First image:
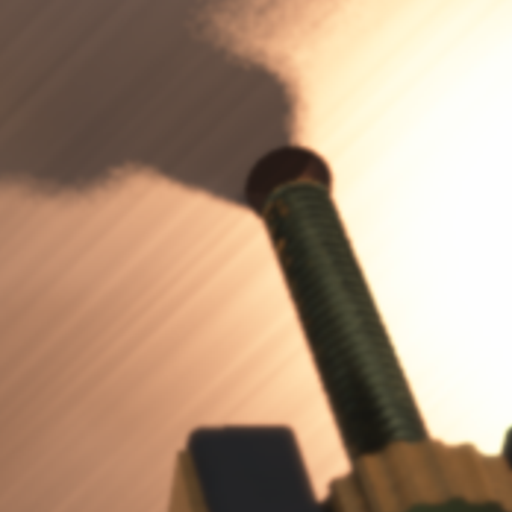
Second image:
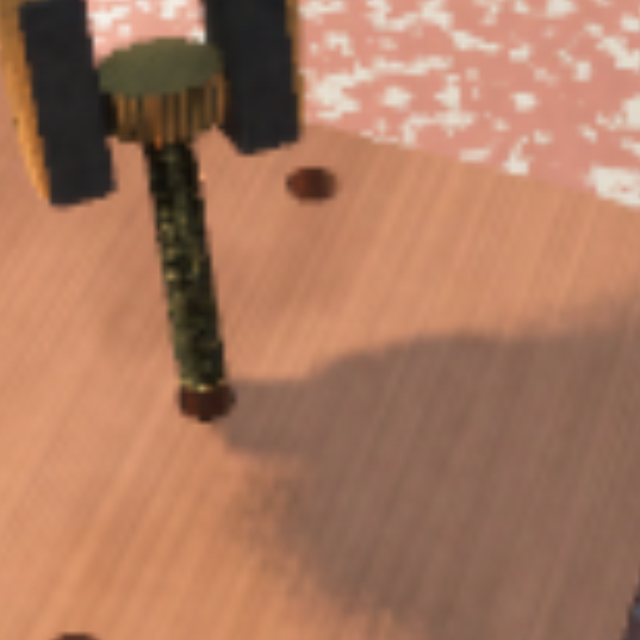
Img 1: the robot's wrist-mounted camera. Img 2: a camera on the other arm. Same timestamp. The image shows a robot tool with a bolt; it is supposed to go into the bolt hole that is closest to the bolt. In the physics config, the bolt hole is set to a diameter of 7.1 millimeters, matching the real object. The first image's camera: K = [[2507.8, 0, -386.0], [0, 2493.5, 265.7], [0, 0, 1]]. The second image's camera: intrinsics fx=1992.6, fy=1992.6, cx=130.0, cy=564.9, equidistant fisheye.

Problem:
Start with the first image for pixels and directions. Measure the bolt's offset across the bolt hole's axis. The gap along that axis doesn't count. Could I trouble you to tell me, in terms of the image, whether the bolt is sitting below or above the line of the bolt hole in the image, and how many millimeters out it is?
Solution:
Below, 0.7 mm
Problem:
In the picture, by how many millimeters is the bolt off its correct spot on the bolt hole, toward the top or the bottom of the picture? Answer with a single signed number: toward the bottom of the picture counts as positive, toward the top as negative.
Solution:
+0.7 mm
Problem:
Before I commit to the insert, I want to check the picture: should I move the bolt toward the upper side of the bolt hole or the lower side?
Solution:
Move it toward the upper side in the picture.
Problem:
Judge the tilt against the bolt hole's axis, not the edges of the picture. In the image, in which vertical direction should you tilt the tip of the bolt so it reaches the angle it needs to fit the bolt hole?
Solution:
Down
